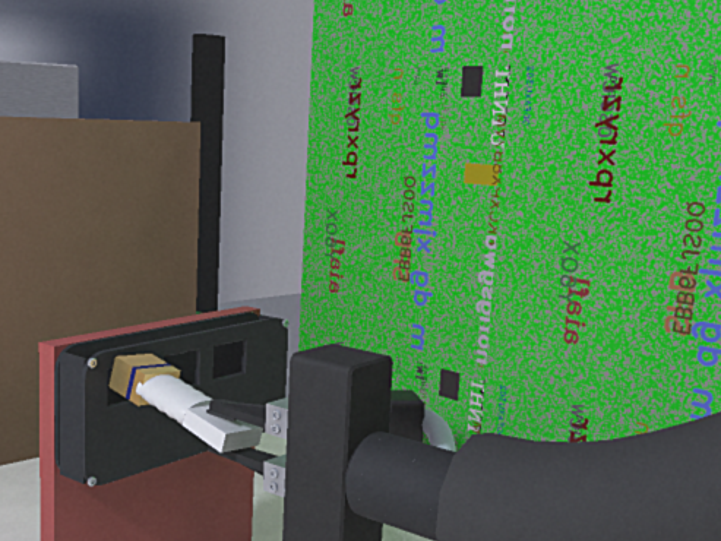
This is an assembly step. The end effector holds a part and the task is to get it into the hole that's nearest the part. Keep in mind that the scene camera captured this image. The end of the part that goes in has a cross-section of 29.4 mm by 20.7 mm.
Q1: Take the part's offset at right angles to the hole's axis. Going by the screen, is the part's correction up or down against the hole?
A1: The correction is down on the screen.
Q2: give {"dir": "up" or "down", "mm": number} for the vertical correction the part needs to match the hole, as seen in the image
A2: {"dir": "down", "mm": 9}
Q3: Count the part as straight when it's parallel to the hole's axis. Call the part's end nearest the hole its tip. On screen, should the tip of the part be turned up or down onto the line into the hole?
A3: down
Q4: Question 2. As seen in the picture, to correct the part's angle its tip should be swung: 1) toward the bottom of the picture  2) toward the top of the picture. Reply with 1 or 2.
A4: 1
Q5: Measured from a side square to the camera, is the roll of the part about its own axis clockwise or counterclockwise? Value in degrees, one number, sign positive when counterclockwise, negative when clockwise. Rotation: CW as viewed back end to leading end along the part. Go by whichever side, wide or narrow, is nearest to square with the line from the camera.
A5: 28
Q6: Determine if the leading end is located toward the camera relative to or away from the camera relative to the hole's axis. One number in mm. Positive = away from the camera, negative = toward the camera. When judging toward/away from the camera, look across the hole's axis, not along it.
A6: -11
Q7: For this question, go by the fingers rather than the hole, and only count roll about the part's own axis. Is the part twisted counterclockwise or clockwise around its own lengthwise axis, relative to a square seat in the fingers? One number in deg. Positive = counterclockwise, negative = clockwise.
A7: -5
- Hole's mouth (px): (128, 383)
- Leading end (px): (129, 369)
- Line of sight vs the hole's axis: 44 deg
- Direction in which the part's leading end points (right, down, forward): [-0.71, -0.35, 0.62]
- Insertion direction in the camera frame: [-0.76, -0.15, 0.64]
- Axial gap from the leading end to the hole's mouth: 9 mm
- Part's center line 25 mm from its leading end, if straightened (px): (156, 377)
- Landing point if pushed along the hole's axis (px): (120, 366)
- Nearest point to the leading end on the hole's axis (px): (137, 386)
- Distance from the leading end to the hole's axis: 14 mm
